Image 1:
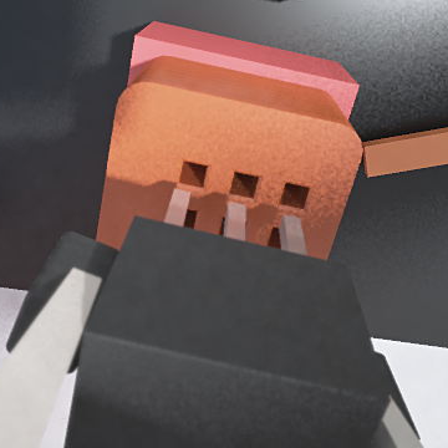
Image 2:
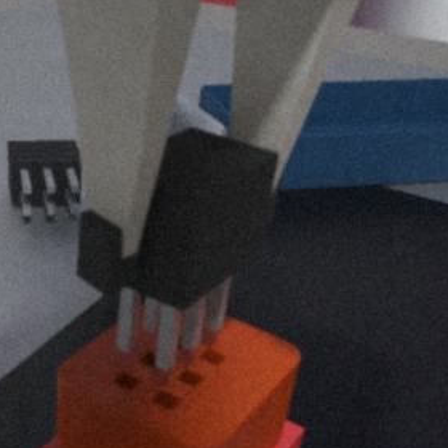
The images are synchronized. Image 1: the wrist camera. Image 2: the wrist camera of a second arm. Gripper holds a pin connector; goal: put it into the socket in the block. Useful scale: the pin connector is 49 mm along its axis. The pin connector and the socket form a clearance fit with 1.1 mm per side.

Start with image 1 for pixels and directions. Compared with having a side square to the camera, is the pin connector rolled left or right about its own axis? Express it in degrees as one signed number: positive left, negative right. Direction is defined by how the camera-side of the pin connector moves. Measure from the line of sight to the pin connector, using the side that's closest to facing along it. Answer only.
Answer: -10.2

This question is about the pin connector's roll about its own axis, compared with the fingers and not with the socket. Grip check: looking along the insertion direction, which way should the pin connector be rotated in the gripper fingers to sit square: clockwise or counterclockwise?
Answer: Clockwise

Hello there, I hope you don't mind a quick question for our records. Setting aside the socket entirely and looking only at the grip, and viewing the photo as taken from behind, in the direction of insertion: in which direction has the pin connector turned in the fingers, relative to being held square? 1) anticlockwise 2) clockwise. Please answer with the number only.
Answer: 1

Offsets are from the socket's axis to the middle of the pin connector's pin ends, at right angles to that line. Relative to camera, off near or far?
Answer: Far

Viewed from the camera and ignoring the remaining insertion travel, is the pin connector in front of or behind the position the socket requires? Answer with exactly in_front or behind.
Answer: behind

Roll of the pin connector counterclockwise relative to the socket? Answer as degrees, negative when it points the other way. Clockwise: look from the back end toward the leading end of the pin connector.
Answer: -1.0

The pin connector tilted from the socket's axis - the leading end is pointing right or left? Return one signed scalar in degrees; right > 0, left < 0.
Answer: +1.0

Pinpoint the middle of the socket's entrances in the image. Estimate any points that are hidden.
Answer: (238,209)

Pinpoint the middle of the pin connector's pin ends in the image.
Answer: (228,234)

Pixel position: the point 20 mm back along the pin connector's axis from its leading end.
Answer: (224,292)

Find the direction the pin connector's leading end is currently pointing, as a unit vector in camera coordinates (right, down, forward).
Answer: [0.05, -0.33, 0.94]

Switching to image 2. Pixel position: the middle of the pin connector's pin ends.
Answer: (170,336)

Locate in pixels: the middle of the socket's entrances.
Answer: (171,366)

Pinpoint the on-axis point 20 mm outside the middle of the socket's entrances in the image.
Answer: (179,304)

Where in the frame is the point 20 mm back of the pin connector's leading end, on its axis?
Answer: (179,270)

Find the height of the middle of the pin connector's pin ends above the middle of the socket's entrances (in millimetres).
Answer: 8.1

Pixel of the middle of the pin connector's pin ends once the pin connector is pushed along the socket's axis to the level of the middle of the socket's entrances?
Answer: (167,361)

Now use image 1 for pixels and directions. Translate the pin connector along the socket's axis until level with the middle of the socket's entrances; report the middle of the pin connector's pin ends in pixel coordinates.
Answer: (229,215)

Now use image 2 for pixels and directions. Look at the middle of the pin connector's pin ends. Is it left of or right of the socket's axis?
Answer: left

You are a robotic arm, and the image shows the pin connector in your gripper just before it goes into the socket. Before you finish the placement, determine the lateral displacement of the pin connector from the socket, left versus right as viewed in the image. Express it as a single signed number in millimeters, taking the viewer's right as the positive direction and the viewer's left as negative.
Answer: -1.1 mm
